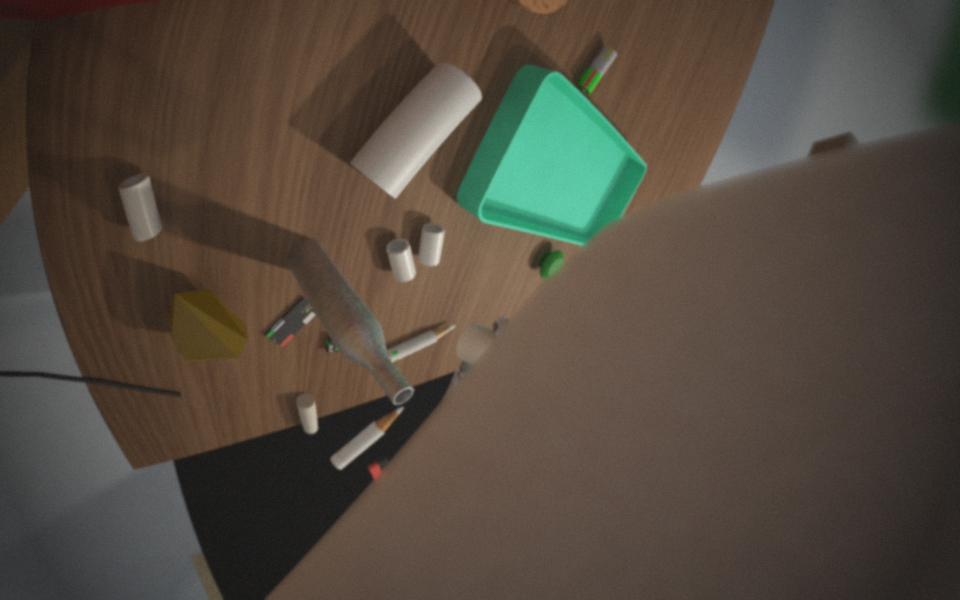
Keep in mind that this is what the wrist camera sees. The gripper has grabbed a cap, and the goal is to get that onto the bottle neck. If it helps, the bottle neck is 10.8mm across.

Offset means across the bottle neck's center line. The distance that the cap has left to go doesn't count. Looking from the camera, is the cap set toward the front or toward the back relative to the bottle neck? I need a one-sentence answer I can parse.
It is set toward the front.
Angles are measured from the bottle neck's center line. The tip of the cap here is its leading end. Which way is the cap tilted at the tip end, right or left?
Left
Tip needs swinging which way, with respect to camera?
Toward the camera.
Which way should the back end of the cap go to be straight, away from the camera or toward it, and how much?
Away from the camera, 8.4 degrees.
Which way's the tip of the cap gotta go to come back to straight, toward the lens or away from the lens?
Toward
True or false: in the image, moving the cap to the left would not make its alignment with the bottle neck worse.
True
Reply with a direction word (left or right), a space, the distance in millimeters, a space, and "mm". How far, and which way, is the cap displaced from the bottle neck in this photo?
right 36.0 mm
